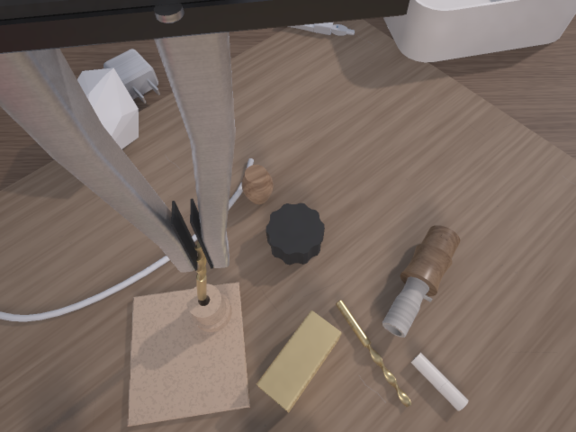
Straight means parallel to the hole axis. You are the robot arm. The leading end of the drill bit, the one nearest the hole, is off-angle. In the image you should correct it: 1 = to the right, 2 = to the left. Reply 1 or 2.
1

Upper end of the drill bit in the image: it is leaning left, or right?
right

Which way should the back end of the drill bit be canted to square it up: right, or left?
It should be canted left.

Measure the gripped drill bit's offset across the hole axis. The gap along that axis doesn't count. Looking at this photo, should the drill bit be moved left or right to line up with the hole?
It should be moved right.

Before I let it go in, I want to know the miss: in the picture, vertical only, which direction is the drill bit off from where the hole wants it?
Up

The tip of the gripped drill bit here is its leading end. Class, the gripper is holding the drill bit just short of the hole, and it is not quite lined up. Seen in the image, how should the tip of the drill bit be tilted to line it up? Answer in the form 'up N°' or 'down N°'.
up 2°
